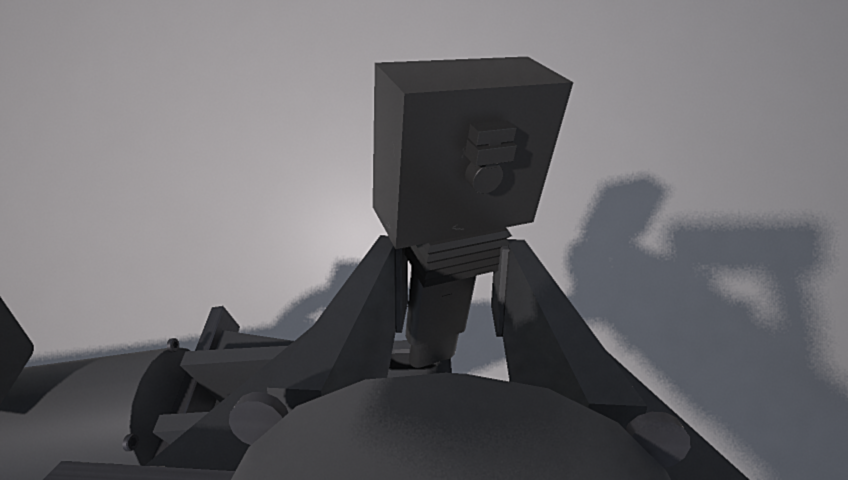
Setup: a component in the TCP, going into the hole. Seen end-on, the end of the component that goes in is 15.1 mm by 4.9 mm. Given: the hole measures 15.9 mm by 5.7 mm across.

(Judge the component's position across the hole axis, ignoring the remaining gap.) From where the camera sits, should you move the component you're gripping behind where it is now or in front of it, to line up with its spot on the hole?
Behind
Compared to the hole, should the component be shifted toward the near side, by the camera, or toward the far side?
Toward the far side, 1 mm.
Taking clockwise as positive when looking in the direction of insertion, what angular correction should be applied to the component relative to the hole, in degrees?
21°
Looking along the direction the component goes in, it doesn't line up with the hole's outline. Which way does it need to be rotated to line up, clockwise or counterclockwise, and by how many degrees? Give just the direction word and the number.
clockwise 21
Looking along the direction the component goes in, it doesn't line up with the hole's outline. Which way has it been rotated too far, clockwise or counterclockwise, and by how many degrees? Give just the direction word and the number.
counterclockwise 21
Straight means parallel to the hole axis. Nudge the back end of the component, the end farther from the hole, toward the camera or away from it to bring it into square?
Toward the camera
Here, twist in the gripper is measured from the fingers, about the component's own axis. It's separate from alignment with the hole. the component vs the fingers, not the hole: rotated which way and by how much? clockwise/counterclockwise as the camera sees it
counterclockwise, 26°
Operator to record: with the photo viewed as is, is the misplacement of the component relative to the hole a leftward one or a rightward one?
Rightward
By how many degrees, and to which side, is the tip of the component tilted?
6° to the left
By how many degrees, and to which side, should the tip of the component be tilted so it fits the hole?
6° to the right
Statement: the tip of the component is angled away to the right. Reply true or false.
false
